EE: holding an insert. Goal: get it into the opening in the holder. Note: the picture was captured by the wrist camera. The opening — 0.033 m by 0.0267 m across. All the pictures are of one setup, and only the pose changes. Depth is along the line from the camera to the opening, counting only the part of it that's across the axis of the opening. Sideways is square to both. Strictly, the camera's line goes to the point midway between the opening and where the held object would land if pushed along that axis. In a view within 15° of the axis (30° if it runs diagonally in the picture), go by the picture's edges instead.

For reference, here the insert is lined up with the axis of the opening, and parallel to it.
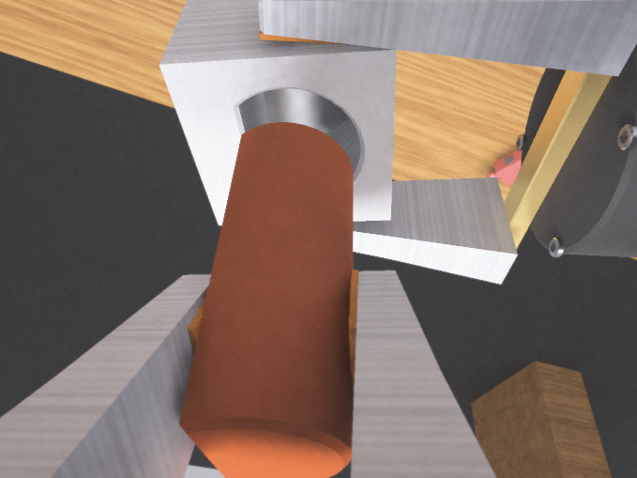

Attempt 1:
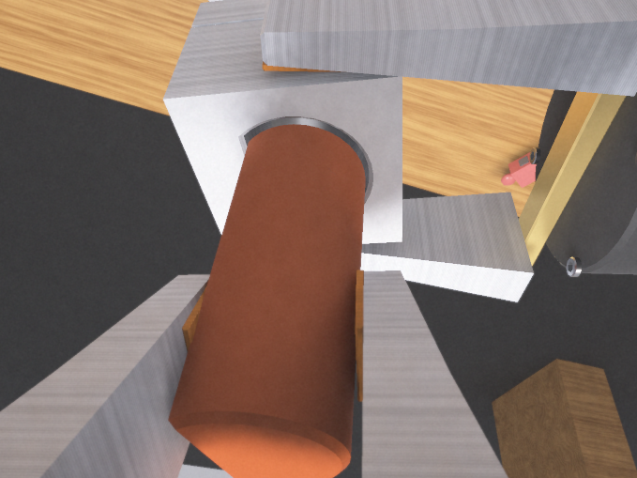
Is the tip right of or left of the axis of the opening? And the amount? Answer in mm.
Right, 0.6 mm
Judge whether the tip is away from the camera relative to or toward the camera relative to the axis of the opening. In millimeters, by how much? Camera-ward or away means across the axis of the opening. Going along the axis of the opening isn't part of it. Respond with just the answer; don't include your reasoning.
Toward, 2.1 mm
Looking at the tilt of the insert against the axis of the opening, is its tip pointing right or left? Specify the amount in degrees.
Right, 3 degrees
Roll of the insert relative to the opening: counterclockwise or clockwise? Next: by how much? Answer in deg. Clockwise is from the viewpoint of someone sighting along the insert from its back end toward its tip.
Counterclockwise, 7 degrees
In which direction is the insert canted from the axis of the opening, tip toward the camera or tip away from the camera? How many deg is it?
Away, 1 degree
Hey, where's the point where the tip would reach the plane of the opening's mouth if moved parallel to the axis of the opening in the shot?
[302, 173]
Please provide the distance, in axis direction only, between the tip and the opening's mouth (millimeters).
0.8 mm

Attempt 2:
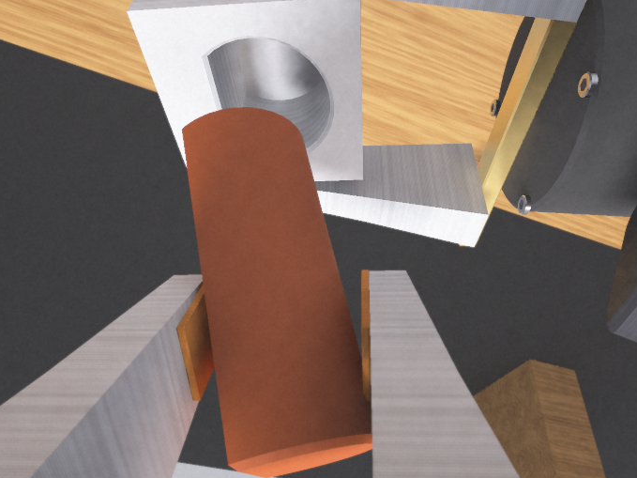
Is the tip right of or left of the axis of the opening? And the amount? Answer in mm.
Left, 3.4 mm
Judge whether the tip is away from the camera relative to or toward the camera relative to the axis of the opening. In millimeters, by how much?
Toward, 0.3 mm
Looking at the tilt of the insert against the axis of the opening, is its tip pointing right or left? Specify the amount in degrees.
Left, 18 degrees
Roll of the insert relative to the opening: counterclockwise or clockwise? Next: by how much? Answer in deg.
0 degrees
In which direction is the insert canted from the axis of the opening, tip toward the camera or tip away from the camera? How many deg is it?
Toward, 7 degrees
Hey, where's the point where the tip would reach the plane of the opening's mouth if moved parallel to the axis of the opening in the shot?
[248, 102]
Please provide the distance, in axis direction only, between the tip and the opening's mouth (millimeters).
18.9 mm

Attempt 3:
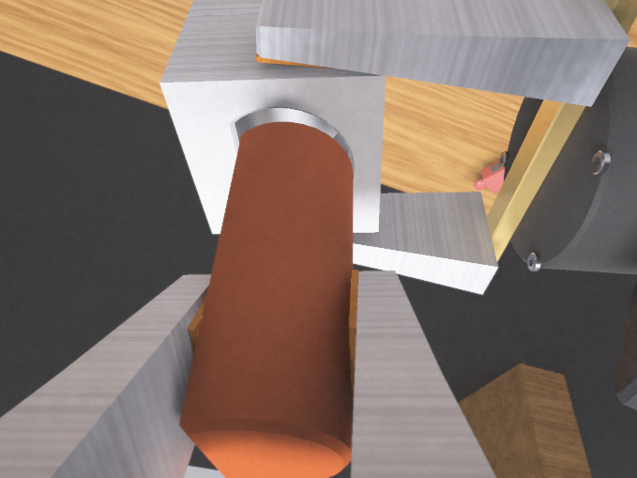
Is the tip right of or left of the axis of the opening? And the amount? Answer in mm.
Right, 1.3 mm
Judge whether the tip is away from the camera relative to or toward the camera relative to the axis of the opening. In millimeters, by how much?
Toward, 6.1 mm
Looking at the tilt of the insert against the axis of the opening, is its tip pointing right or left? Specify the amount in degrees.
0 degrees
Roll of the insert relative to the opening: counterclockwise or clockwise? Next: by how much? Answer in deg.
Counterclockwise, 2 degrees
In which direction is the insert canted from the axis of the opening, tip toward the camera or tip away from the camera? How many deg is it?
0 degrees
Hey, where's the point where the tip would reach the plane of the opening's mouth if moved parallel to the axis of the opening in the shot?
[291, 149]
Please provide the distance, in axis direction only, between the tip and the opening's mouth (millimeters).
8.3 mm

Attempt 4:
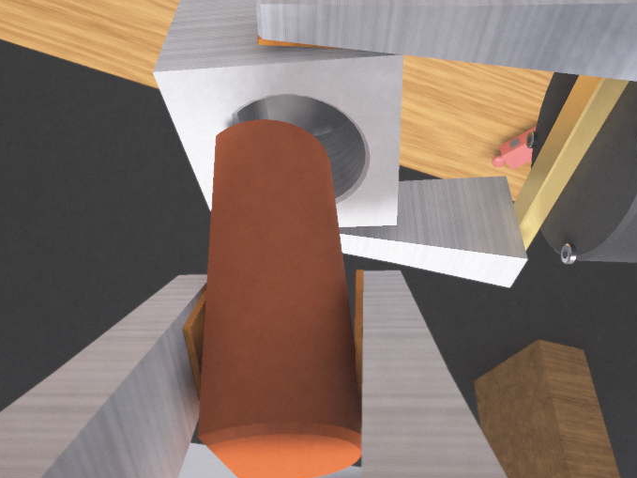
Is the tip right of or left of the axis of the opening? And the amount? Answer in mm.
Left, 5.8 mm
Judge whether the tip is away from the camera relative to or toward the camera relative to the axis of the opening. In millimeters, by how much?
Away, 2.0 mm
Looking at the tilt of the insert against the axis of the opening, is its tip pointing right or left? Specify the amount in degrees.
Left, 7 degrees
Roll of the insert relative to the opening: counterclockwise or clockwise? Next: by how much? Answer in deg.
0 degrees
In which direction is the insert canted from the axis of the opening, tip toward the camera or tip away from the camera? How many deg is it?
Away, 2 degrees
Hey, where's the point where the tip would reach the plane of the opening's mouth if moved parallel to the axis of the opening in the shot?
[267, 163]
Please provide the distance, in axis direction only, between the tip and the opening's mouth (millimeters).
2.2 mm

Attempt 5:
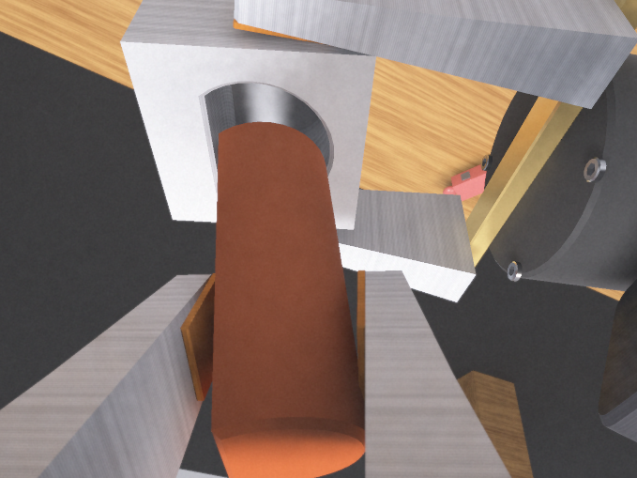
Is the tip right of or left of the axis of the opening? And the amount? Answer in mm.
Right, 1.9 mm
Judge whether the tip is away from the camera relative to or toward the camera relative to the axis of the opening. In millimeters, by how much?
Away, 3.5 mm
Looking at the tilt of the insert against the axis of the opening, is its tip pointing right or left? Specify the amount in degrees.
Left, 8 degrees
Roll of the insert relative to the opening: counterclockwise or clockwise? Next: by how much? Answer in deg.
Clockwise, 1 degree
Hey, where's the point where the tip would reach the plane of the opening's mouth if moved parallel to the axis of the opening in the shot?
[263, 165]
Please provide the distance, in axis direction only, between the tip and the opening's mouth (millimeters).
2.6 mm

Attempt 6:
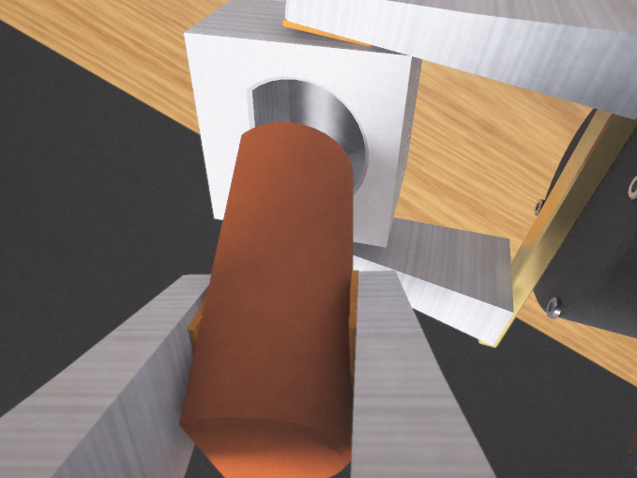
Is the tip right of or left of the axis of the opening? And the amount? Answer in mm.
Right, 1.3 mm
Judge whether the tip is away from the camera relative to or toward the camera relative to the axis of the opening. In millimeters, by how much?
Away, 1.9 mm
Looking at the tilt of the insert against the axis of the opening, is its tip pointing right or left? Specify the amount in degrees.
Left, 15 degrees
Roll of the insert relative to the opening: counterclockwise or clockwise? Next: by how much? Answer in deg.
Counterclockwise, 4 degrees
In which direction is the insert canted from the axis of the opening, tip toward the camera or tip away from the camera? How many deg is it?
Toward, 4 degrees
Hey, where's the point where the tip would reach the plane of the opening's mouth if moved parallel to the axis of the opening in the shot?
[296, 160]
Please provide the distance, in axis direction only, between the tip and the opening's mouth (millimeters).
6.2 mm

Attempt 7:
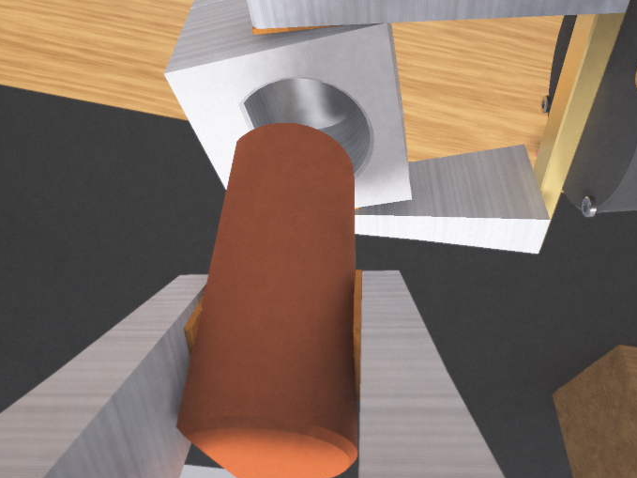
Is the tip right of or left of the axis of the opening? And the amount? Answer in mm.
Left, 1.9 mm
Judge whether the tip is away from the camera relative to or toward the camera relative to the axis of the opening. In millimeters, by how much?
Away, 0.8 mm
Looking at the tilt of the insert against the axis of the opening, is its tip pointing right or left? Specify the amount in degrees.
0 degrees
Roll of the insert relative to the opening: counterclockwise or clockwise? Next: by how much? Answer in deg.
Clockwise, 1 degree
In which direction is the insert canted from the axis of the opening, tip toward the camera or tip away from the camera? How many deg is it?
0 degrees
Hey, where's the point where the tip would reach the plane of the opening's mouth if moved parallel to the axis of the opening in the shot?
[293, 145]
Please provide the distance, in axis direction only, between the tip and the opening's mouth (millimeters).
10.4 mm
